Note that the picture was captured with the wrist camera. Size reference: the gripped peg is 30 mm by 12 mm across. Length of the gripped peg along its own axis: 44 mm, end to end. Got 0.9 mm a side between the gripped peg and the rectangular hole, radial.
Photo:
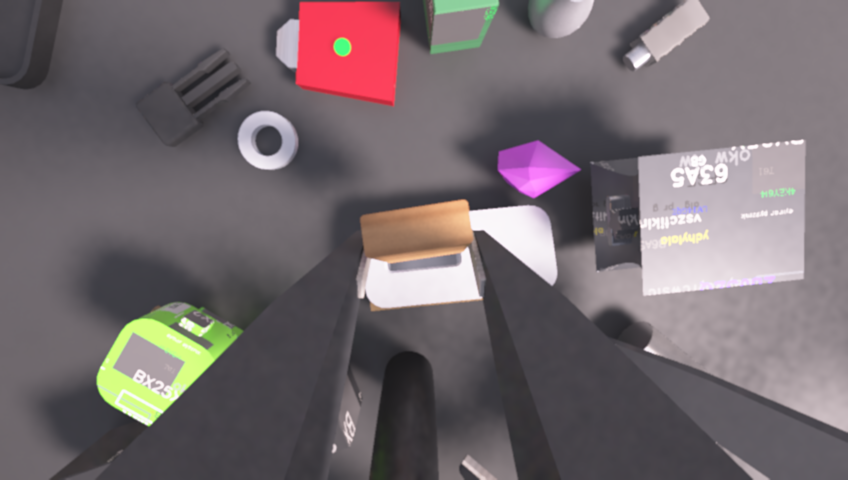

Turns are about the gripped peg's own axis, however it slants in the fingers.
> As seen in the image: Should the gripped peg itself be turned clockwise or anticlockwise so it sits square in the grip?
clockwise
